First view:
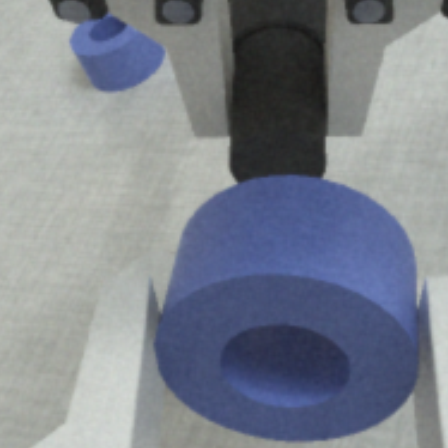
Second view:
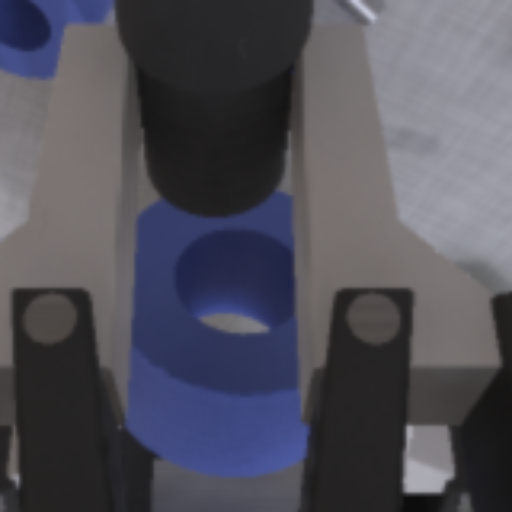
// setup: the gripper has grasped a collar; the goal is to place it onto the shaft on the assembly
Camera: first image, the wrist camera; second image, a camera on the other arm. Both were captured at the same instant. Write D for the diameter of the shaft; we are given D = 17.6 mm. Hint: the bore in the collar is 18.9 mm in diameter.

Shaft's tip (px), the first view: [277, 165]
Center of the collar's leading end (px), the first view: [296, 269]
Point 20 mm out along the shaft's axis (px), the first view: [276, 257]
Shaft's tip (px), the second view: [215, 157]
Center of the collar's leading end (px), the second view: [240, 278]
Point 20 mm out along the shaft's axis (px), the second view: [216, 239]
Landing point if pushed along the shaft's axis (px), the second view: [243, 180]
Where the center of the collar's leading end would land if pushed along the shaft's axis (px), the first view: [296, 151]
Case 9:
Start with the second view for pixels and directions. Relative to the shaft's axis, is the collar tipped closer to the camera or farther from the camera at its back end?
Closer
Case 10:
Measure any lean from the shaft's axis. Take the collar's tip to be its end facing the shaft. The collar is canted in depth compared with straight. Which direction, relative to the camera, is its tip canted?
Away from the camera
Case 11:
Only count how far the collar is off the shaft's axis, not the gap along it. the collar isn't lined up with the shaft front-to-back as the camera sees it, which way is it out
forward, toward the camera
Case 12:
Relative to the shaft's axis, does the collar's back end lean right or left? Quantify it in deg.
5° left
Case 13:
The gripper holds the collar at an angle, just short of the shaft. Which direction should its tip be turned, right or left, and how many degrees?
Left, 5 degrees
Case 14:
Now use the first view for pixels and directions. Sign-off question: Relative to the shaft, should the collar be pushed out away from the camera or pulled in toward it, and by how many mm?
Out away from the camera, 3.6 mm
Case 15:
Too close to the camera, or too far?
Too close.
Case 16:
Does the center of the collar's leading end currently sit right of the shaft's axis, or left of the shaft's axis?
Right
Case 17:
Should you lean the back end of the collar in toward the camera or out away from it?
away
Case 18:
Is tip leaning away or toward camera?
away
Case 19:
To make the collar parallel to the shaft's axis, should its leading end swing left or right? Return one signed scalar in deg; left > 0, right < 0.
+5
